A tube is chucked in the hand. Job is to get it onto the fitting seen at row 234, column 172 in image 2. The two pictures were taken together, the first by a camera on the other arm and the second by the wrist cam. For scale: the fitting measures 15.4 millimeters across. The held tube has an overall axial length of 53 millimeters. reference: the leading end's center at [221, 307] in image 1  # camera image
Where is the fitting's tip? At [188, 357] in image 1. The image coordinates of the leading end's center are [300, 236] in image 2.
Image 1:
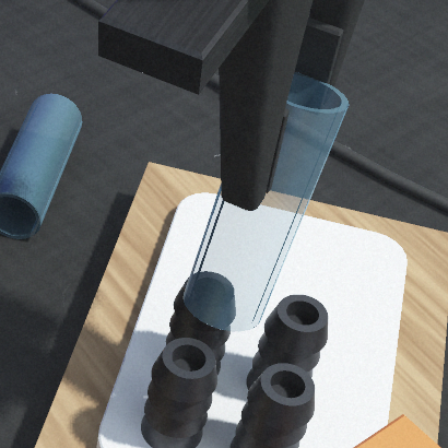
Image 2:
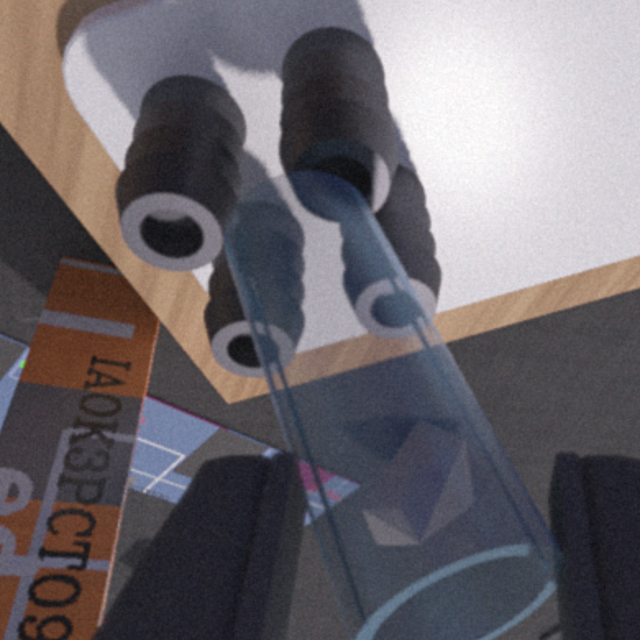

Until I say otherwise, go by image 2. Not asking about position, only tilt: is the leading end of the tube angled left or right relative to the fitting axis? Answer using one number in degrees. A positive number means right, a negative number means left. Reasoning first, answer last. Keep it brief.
Leading end at [300, 236]
50 mm back along its center line: [449, 578]
If it were straight, that would be at [299, 611]
The difference has a component of 143.9 px right
At about 11.88 px/mm, that's 143.9 / 11.88 = 12.1 mm
Its back end leans asin(12.1 / 50) = 14° that way, so its leading end points left
So: -14
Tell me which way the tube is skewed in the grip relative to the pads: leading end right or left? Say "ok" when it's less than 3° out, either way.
left
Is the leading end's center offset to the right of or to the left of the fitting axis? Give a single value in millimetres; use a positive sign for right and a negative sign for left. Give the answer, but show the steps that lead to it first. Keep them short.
Leading end at [300, 236], fitting at [172, 234]
Gap along the axis ≈ 2.4 mm
Pushed straight on, it lands at [300, 224]
Its miss has a component of 126.6 px right
Scale that way ≈ 8.24 px/mm
Offset = 126.6 / 8.24 = 15.4 mm
So: 15.4
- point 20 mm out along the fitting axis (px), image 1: [203, 297]
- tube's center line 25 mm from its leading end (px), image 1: [256, 214]
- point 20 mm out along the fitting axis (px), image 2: [149, 346]
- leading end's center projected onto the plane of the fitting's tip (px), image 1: [220, 314]
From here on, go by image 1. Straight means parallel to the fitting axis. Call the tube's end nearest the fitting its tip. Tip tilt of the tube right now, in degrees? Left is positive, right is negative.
+5°
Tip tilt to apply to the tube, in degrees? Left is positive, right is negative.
-5°
